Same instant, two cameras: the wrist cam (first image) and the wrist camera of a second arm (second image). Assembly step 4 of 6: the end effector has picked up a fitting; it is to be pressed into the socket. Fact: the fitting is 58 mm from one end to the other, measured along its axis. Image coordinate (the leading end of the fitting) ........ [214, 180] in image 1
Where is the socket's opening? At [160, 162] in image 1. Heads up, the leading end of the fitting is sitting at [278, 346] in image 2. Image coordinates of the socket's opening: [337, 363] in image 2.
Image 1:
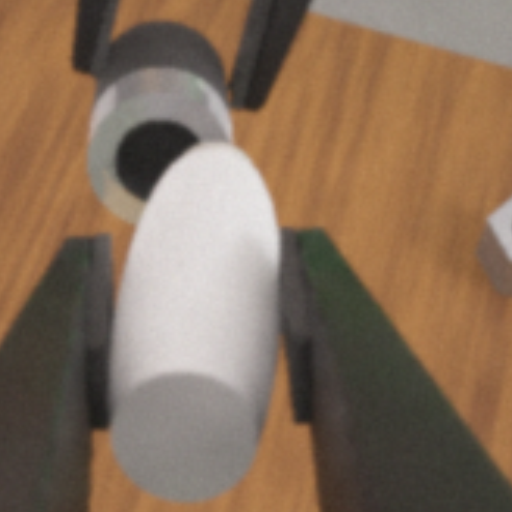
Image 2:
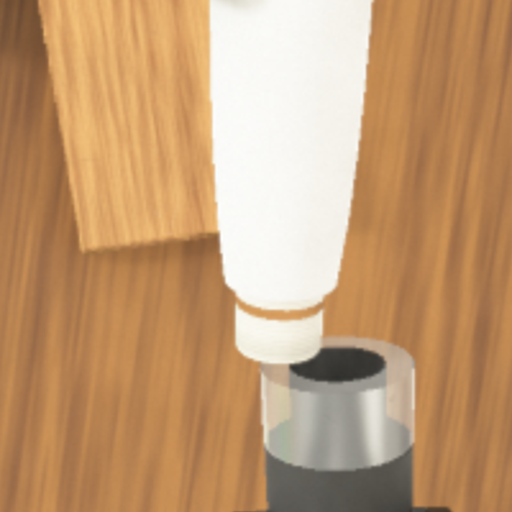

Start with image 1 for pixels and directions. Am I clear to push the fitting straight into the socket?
No. Swing the fitting's tail end 3.3 degrees right and 4.5 degrees farther from the camera, pivoting on its tip. Move the fitting 5 mm left and 1 mm closer to the camera. Then slide it straight in.

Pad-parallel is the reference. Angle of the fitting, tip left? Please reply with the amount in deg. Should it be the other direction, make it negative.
-3.3
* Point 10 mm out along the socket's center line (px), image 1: [159, 201]
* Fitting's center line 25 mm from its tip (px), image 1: [204, 269]
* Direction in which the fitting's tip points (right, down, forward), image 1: [0.06, -0.40, 0.91]
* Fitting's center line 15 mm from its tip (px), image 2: [284, 187]
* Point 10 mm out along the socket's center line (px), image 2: [335, 259]
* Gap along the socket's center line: 2 mm
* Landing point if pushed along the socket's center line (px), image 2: [279, 365]
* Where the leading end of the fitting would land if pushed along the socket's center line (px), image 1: [214, 172]
